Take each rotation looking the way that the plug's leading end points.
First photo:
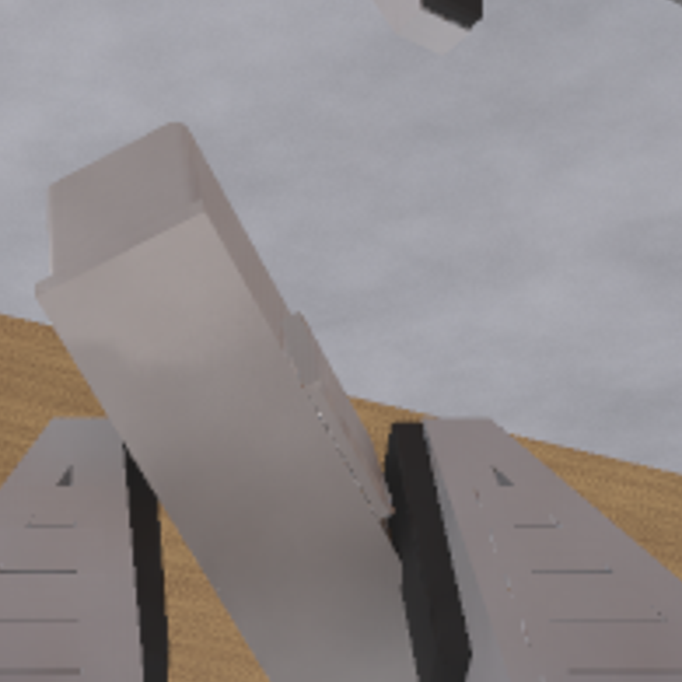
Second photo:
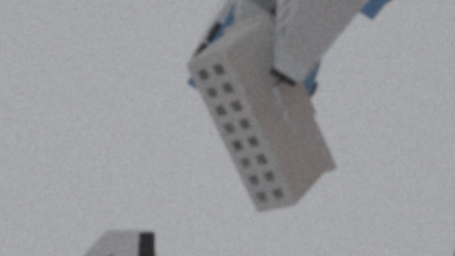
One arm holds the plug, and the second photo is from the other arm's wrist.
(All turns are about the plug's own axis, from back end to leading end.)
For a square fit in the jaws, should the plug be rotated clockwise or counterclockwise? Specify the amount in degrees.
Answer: clockwise, 29°
